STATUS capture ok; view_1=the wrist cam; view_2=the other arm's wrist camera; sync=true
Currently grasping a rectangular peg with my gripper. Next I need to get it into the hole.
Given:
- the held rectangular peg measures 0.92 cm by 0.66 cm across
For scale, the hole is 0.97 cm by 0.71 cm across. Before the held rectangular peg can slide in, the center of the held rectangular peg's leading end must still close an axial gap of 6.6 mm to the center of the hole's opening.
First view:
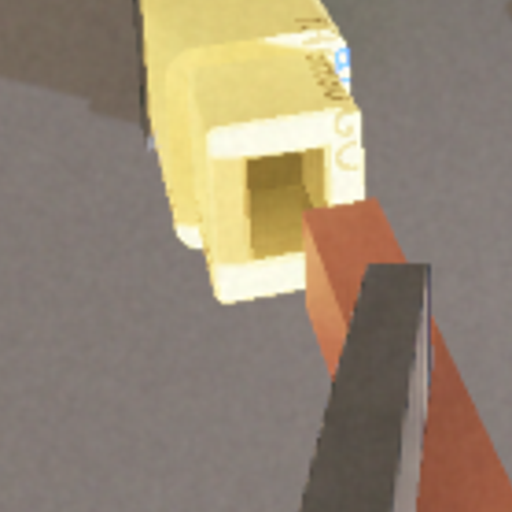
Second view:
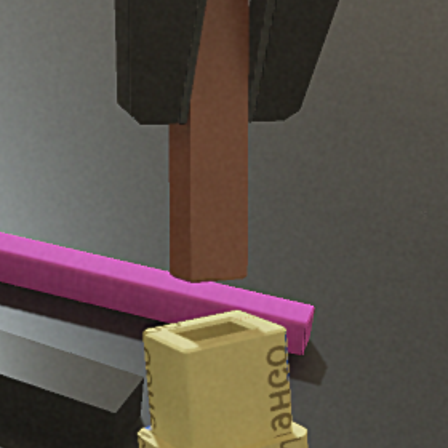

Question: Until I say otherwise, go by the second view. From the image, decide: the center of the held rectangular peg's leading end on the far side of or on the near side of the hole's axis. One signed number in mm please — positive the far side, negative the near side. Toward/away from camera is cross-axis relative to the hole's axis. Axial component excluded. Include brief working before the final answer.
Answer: The second view: tip at [208, 278], hole at [213, 328]
The first view: tip at [339, 248], hole at [289, 206]
Let g be the gap along the axis, d the offset away from the second view's camera, and s the offset to the right in the second view
s ≈ -0.2 mm
In the second view it looks 7.3 mm out along the axis: 0.96 g + 0.27 d = 7.3
In the first view it looks 2.7 mm across the axis (right is positive): 0.71 d - 0.7 s = 2.7
Solving: g = 6.6 mm, d = 3.6 mm
Final answer: +3.6
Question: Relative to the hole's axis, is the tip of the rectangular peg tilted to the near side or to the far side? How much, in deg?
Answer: 3° to the near side
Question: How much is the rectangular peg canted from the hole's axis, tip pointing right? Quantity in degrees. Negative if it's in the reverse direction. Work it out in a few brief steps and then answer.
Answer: Tip at [208, 278]
30 mm back along its center line: [208, 67]
If it were straight, that would be at [192, 68]
The difference has a component of 15.8 px right
At about 7.16 px/mm, that's 15.8 / 7.16 = 2.2 mm
Its tail end leans asin(2.2 / 30) = 4° that way, so its tip points left
Final answer: -4
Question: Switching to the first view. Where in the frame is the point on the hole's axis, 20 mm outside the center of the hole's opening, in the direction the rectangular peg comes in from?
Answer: [331, 313]
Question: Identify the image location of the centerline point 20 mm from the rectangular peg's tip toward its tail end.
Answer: [396, 387]
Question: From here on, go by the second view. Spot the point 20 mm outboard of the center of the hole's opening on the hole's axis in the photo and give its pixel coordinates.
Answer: [202, 190]
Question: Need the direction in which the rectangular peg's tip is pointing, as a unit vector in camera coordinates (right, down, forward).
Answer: [0.01, 0.99, 0.16]
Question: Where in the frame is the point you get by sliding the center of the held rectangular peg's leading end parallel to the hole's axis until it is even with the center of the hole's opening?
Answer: [211, 322]
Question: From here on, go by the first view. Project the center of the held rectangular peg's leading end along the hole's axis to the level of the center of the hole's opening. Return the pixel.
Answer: [325, 216]
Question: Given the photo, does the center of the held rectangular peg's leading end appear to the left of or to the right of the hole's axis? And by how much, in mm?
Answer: 2.6 mm right
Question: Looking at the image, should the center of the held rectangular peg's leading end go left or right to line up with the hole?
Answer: left
